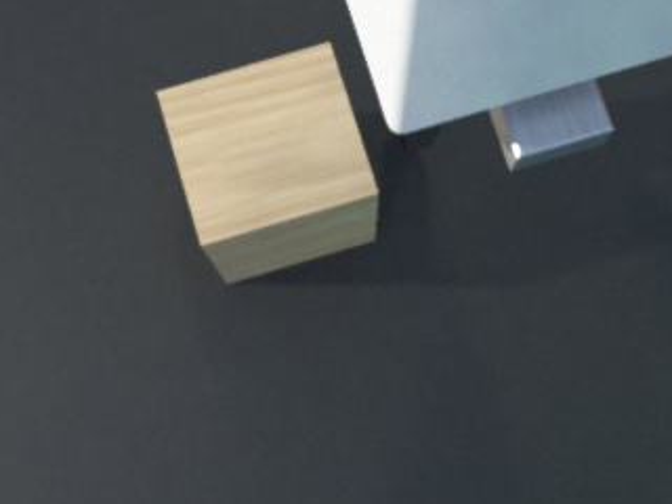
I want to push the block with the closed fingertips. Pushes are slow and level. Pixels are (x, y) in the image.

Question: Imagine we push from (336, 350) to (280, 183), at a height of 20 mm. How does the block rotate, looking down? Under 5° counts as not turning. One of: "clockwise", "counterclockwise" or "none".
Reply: none
